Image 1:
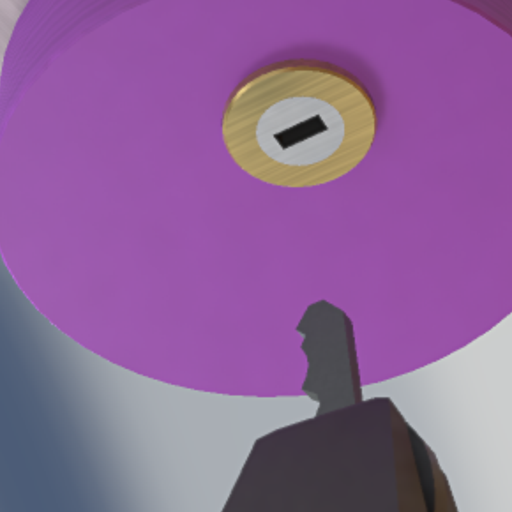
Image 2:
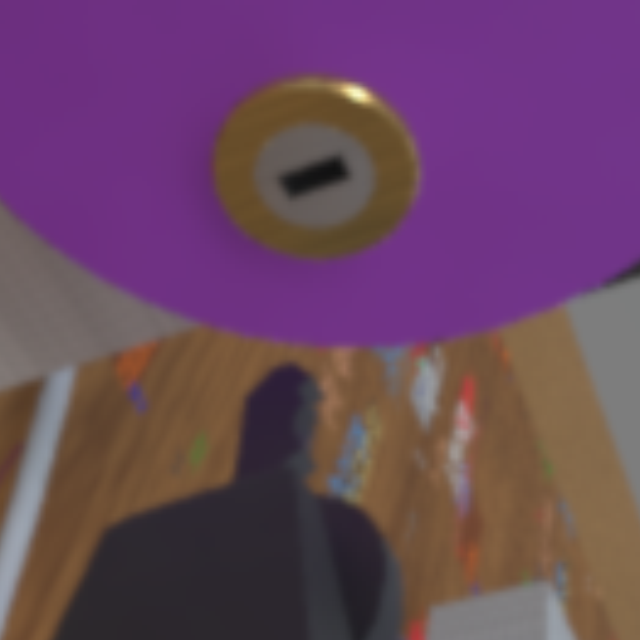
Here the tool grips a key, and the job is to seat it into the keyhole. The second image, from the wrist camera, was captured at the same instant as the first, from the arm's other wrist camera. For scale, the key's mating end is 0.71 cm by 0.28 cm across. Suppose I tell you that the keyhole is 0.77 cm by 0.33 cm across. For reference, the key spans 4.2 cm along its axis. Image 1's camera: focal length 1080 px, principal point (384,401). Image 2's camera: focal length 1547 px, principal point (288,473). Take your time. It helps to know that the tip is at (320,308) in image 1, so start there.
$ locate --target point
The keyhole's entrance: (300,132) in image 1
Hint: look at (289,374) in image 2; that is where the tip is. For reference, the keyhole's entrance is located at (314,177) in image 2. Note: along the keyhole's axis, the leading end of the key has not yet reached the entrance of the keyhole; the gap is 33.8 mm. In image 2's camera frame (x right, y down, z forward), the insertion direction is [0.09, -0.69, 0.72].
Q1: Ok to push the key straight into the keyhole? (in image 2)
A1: Yes. It's lined up and straight, so slide it straight in.
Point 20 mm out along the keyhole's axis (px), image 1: (312,229)
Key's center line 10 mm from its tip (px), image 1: (328,369)
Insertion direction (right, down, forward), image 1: [-0.13, -0.82, 0.56]
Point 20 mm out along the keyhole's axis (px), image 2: (299,287)
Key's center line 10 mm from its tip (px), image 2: (279,447)
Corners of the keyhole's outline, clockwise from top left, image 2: (276,176), (340,153), (352,177), (289,200)
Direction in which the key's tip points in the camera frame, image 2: [0.08, -0.69, 0.72]
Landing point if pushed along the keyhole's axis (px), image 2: (315,175)
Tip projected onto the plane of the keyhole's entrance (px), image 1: (299,133)
